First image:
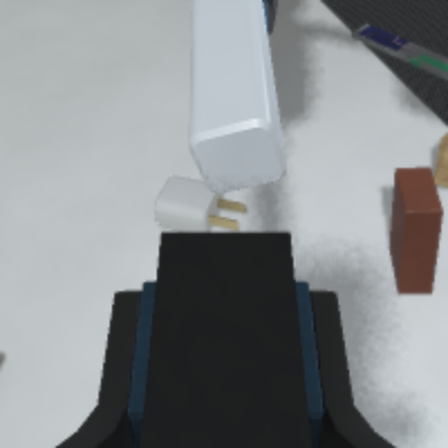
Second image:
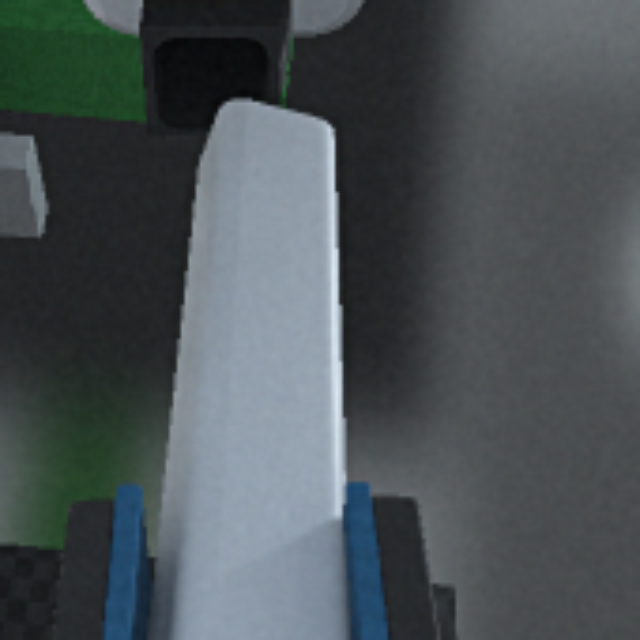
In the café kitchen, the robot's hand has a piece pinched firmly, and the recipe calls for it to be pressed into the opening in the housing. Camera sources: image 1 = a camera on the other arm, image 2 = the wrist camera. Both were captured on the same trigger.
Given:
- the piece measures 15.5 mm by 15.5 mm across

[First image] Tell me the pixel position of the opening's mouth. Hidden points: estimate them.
(225, 270)
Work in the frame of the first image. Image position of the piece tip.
(238, 161)
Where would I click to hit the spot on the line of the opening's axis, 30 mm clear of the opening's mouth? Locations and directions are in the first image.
(225, 143)
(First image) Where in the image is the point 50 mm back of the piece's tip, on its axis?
(229, 16)
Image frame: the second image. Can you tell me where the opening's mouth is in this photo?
(211, 84)
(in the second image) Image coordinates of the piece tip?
(265, 146)
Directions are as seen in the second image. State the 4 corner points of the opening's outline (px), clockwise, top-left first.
(151, 37), (268, 37), (268, 129), (157, 129)
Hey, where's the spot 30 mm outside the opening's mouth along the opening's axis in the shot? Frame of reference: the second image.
(203, 228)
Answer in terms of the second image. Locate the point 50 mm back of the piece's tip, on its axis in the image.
(251, 486)
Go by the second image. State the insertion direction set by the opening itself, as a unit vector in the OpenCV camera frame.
[0.02, -0.58, 0.81]
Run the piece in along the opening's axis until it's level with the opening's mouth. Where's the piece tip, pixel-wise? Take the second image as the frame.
(265, 72)
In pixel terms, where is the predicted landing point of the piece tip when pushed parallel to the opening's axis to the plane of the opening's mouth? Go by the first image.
(240, 239)
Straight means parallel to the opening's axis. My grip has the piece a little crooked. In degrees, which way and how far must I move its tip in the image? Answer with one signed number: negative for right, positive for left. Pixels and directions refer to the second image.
2°
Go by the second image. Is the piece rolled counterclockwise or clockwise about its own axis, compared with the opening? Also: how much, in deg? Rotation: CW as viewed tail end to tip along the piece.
Clockwise, 17°
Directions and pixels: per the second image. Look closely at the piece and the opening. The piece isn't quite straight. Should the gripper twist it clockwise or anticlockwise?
anticlockwise
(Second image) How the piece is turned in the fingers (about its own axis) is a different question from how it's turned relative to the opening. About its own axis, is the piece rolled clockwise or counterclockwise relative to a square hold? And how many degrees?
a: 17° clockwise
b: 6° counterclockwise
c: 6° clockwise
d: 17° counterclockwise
a
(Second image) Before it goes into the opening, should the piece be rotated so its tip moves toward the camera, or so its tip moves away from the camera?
It should be rotated so its tip moves away from the camera.
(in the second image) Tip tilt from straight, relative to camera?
2° toward the camera.
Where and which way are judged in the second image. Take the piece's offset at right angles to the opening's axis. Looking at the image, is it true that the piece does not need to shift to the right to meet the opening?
Yes
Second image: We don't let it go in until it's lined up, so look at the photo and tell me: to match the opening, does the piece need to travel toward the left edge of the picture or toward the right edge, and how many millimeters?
Toward the left edge, 8 mm
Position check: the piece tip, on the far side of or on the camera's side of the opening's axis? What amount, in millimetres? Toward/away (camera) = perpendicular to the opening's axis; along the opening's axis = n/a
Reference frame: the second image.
Camera's side, 3 mm
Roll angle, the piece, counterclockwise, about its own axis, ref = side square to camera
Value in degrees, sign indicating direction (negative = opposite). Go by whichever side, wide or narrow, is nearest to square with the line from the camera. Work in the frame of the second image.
-15
